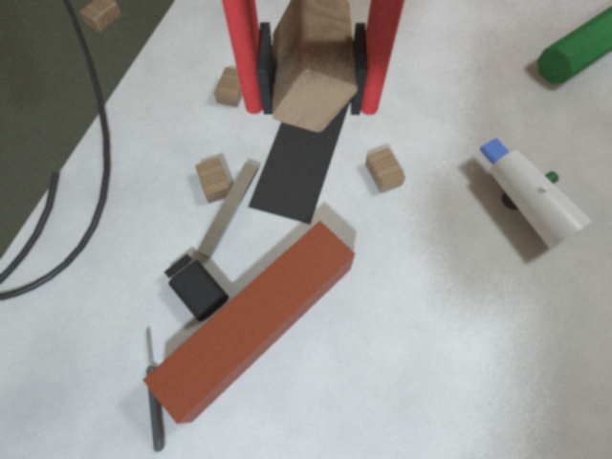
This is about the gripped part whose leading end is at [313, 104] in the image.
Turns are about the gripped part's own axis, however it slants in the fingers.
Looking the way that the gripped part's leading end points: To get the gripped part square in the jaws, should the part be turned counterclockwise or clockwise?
Clockwise
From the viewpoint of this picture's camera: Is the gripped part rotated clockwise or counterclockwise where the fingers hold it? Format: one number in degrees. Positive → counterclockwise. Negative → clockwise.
-27.6
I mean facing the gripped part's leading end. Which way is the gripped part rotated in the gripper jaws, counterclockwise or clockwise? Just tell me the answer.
Clockwise
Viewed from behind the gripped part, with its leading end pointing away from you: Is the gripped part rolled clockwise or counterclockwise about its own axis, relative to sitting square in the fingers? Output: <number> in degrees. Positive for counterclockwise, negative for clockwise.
27.6
